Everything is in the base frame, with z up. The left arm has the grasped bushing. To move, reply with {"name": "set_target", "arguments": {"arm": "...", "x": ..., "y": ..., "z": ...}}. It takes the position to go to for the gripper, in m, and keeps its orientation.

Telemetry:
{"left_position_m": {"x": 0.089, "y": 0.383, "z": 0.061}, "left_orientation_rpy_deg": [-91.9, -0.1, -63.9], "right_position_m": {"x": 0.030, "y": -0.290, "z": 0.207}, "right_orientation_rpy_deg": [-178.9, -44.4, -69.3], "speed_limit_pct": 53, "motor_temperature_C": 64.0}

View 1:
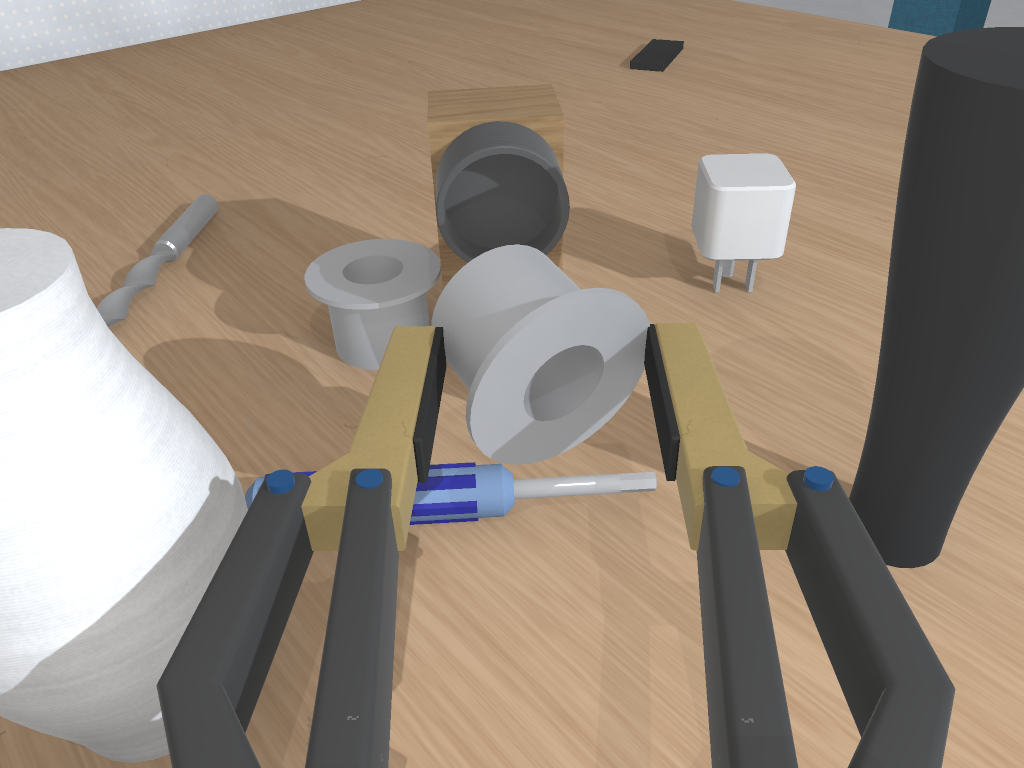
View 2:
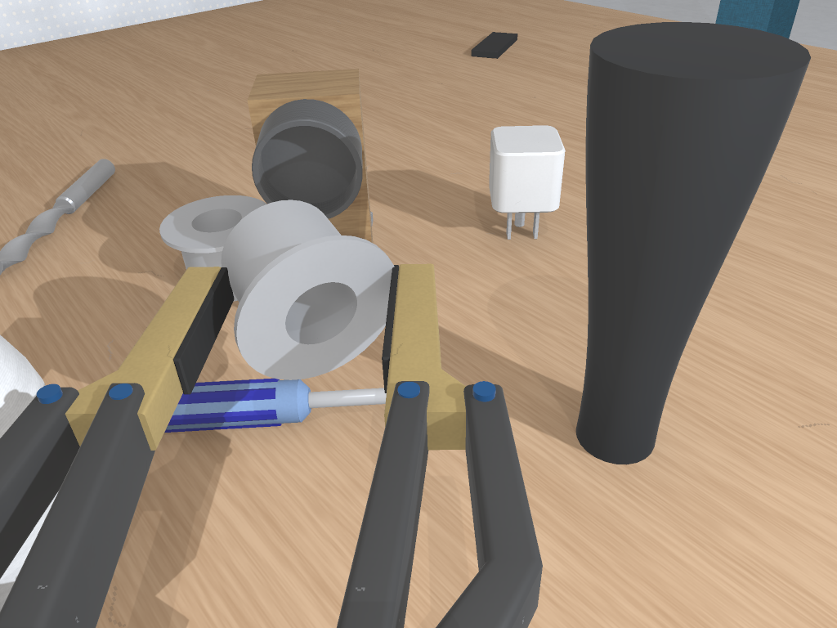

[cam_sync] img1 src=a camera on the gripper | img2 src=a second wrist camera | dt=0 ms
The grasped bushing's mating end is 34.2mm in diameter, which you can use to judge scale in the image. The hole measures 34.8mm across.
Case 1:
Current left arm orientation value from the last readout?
[-91.9, -0.1, -63.9]
